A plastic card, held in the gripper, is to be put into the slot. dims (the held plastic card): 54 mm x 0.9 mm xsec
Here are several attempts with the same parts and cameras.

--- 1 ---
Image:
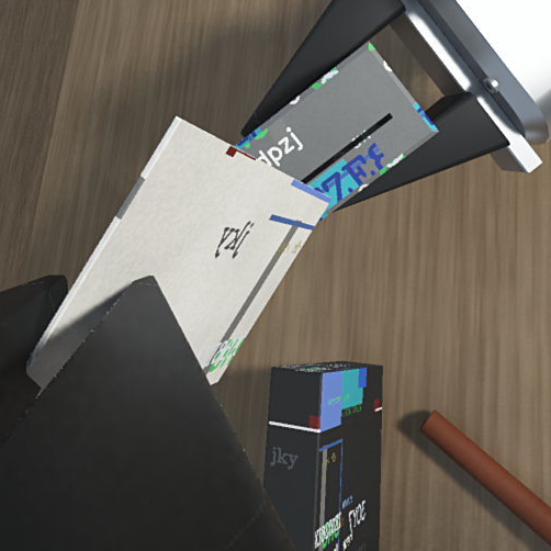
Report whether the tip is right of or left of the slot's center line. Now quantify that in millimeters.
left, 8.2 mm

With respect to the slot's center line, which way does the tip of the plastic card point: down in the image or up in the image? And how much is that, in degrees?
down, 15.1°

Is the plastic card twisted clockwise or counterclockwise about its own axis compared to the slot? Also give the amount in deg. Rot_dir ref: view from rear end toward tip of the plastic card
counterclockwise, 21.2°

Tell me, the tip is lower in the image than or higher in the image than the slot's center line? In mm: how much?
lower, 26.3 mm
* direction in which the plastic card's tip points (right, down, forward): [0.34, 0.17, 0.93]

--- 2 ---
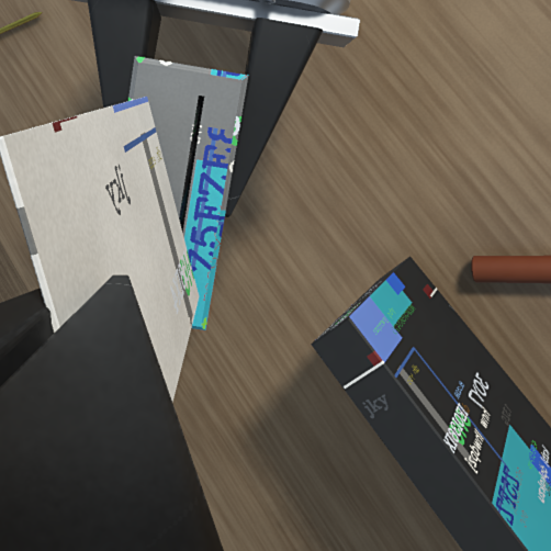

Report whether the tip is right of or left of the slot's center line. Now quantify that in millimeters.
left, 3.2 mm

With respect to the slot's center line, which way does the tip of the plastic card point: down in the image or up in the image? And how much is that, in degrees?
up, 1.5°

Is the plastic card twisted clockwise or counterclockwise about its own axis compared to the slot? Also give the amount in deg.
counterclockwise, 22.9°

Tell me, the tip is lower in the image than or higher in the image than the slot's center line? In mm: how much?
higher, 0.5 mm
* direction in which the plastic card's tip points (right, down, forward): [0.02, -0.15, 0.99]

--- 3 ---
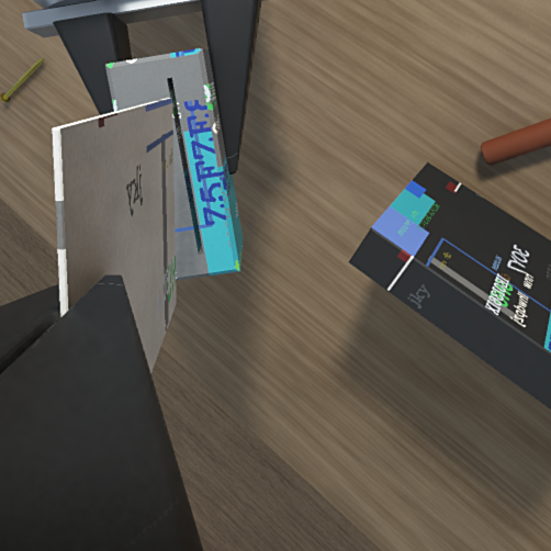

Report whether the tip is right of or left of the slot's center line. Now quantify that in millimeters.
left, 0.1 mm

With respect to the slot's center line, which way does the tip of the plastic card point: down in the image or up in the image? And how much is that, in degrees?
down, 0.8°

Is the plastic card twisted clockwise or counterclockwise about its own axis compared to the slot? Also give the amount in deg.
clockwise, 9.1°

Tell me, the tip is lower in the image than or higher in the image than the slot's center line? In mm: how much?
lower, 4.3 mm
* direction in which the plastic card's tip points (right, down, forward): [0.02, -0.14, 0.99]

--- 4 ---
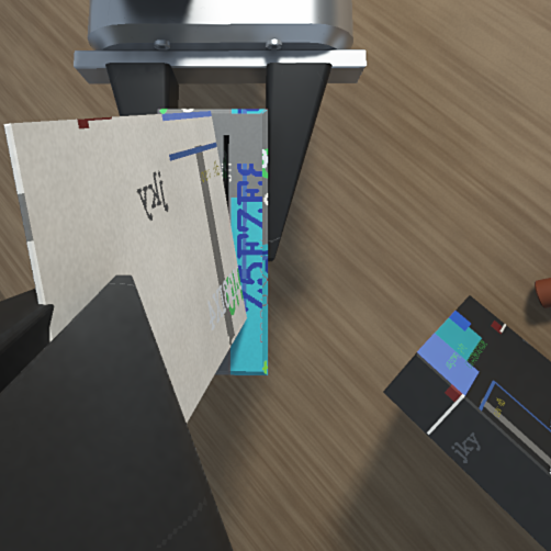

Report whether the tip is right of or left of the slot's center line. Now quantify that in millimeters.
right, 0.6 mm

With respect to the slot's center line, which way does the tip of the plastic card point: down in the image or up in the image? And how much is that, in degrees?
up, 8.9°

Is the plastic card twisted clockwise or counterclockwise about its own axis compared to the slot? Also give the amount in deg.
counterclockwise, 9.0°

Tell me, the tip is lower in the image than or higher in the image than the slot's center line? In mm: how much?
higher, 6.2 mm
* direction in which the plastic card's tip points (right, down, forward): [0.21, -0.09, 0.97]
